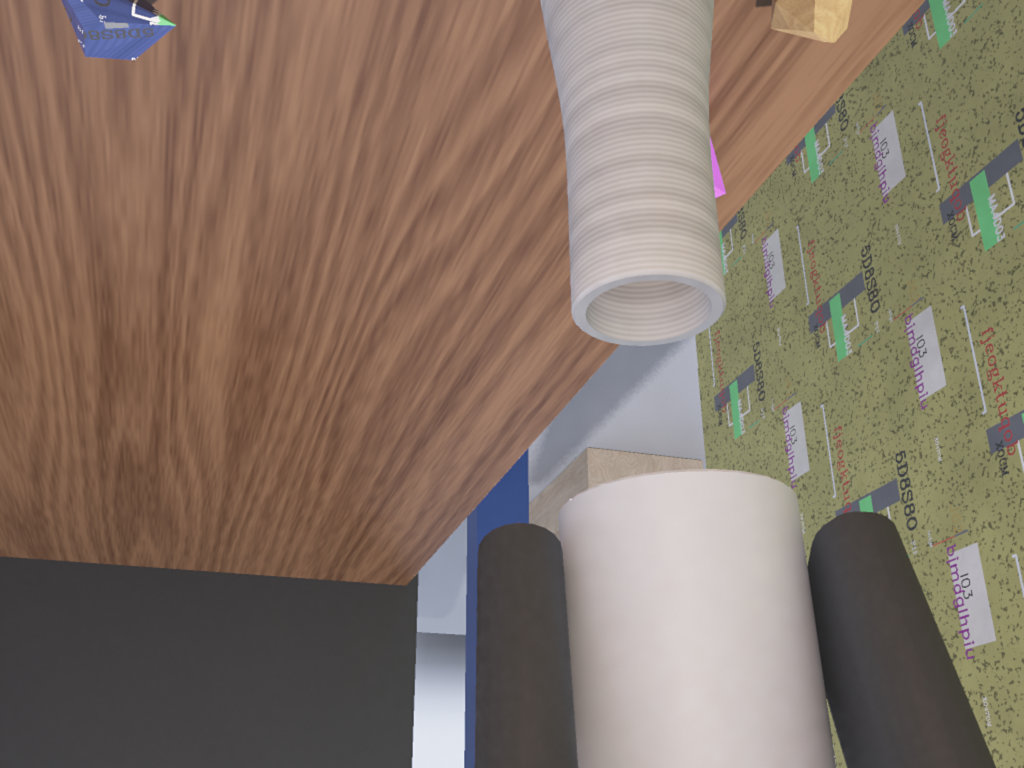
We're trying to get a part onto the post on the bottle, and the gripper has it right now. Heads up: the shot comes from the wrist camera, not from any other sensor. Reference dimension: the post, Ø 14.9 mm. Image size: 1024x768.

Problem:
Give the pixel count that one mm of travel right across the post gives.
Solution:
10.4
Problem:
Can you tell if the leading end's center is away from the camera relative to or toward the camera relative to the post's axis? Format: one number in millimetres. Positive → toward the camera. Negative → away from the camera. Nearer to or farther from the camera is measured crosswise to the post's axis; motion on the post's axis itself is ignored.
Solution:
0.5
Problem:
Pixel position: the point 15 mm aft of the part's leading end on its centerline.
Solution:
(692, 682)
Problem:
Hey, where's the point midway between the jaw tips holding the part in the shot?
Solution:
(681, 562)
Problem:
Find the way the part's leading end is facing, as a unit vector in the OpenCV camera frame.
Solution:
[-0.03, -0.91, 0.41]
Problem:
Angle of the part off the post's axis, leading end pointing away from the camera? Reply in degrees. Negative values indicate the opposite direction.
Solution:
-1
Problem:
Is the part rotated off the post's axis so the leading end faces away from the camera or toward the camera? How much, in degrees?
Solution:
toward, 1°
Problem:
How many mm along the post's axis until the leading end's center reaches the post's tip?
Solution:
20.1 mm
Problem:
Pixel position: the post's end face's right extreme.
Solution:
(726, 306)
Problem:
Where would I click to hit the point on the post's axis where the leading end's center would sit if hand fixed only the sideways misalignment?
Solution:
(661, 510)
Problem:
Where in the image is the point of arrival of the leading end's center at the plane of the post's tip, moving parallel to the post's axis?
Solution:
(661, 308)
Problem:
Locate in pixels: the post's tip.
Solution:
(648, 312)
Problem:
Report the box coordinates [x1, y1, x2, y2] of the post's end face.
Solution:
[571, 272, 725, 347]
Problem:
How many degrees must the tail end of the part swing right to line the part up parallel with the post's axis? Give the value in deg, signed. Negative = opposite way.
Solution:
-1
